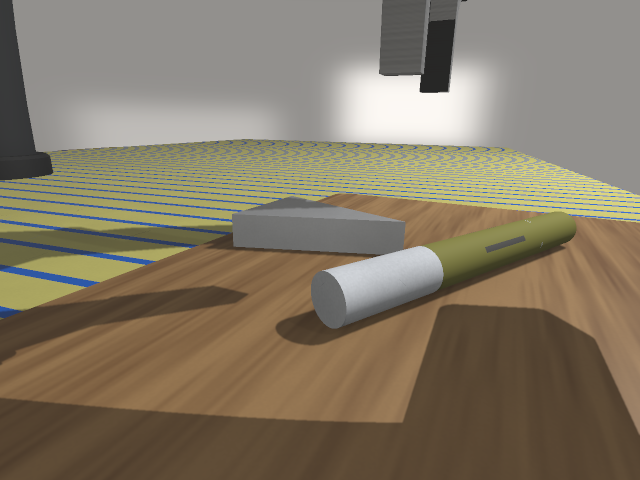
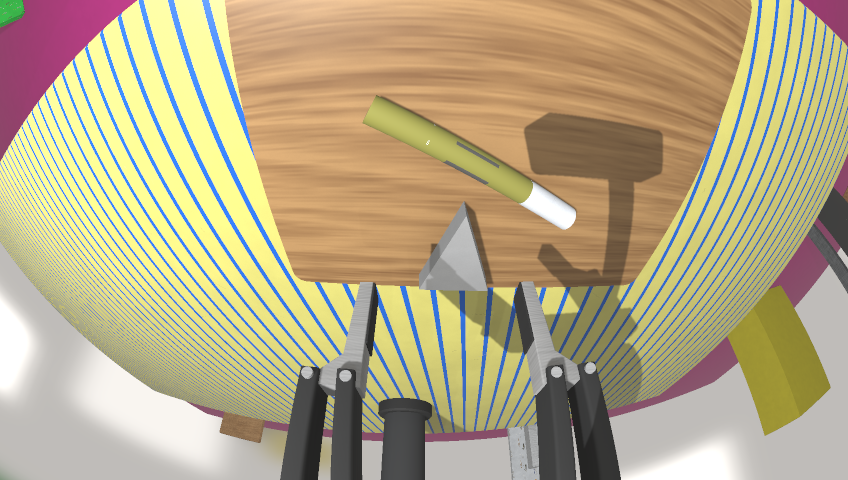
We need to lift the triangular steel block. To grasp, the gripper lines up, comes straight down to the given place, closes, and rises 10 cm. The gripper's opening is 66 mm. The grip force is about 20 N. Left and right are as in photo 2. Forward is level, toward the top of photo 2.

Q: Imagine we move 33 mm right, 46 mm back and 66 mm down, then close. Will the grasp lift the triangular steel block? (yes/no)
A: no
